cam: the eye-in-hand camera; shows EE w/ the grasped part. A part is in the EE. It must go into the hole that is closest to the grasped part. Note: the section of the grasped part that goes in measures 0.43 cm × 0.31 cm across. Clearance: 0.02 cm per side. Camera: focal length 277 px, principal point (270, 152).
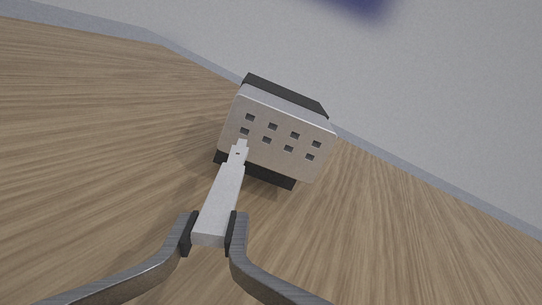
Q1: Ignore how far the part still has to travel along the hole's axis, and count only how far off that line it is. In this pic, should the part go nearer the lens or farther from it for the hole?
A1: Nearer

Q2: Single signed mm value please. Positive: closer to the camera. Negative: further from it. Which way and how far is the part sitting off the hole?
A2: -1.3

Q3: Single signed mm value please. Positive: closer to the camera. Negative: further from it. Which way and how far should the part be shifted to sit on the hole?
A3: 1.3

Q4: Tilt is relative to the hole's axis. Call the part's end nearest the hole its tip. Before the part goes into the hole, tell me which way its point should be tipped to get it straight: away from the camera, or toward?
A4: Away

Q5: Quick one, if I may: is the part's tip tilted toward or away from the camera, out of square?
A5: Toward
